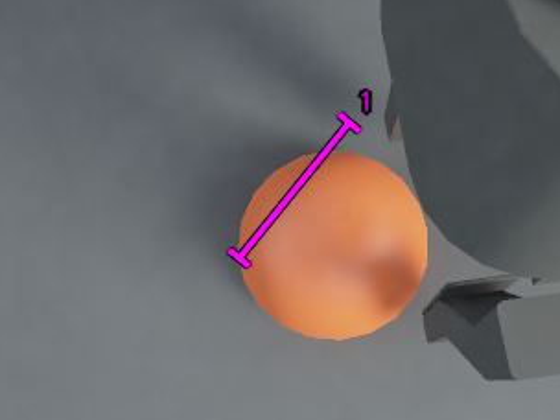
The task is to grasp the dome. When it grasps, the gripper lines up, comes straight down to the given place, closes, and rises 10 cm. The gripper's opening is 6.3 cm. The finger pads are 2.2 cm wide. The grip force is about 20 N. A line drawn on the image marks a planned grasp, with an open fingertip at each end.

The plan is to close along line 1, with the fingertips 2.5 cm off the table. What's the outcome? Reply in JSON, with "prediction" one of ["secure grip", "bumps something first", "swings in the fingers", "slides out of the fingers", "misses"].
{"prediction": "slides out of the fingers"}
